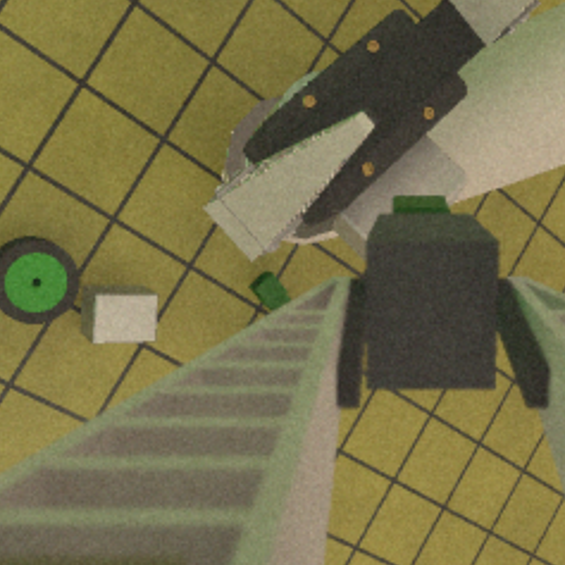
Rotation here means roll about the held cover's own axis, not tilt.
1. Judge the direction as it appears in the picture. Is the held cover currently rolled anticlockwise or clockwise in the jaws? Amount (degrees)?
0°
